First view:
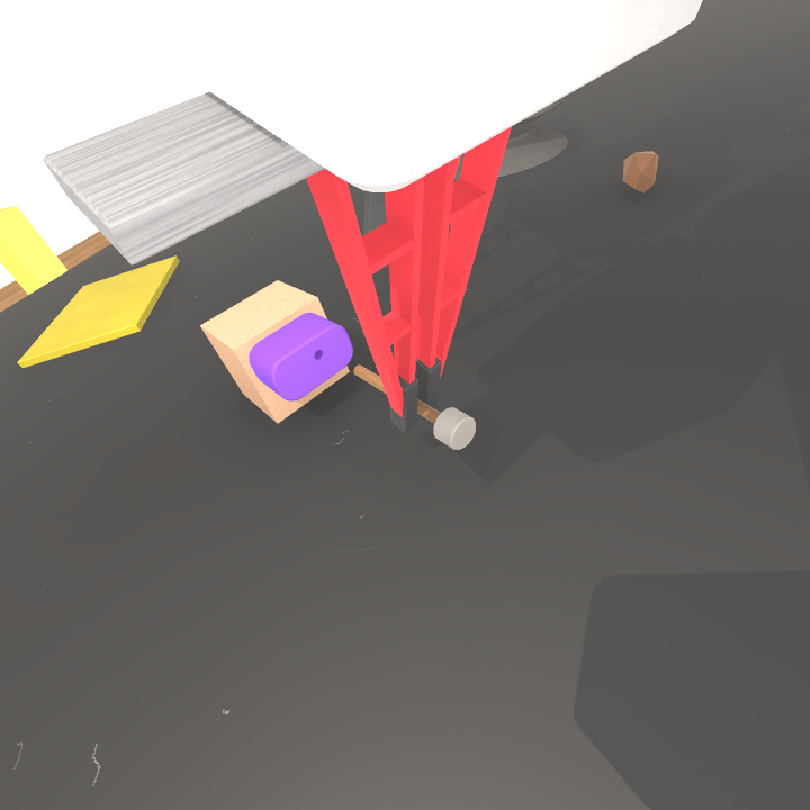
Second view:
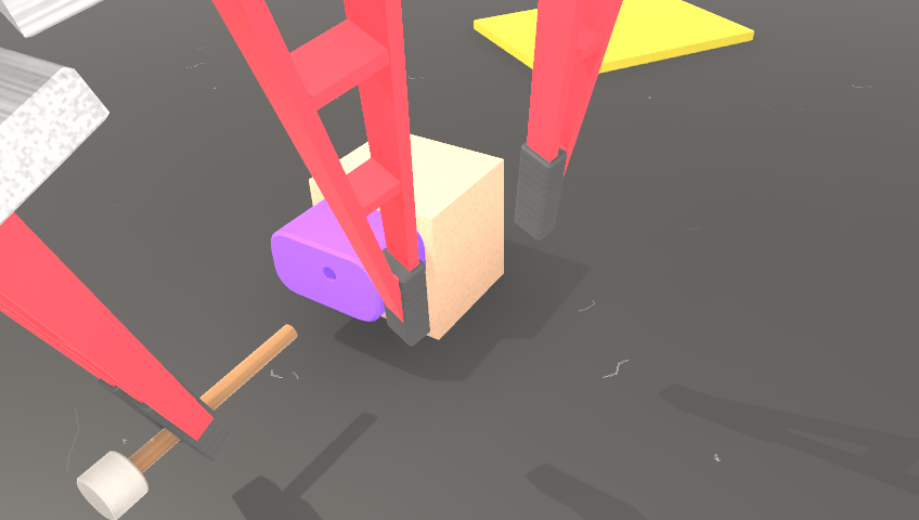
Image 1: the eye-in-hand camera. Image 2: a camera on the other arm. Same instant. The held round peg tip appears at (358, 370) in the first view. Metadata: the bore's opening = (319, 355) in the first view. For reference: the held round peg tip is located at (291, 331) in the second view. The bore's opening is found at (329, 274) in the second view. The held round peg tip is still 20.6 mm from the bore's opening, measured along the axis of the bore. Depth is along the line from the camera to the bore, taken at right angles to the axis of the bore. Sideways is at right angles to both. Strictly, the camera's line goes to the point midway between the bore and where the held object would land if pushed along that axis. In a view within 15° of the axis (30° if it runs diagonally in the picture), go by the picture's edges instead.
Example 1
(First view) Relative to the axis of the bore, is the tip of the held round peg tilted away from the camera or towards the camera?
towards
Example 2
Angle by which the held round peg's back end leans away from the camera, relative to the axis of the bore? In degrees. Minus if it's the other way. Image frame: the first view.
+2
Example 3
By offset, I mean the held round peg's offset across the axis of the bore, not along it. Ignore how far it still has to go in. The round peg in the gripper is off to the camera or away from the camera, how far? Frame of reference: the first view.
Away from the camera, 4.7 mm.
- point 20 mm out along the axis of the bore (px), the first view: (346, 370)
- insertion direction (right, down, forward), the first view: [-0.64, -0.37, 0.67]
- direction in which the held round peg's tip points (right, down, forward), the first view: [-0.64, -0.40, 0.65]
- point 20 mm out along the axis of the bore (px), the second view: (277, 315)
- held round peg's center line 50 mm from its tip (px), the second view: (126, 473)
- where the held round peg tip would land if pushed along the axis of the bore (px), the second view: (343, 287)
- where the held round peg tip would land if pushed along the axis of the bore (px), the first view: (330, 354)
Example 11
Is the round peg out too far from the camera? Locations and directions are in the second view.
No
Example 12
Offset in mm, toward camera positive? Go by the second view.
1.2 mm
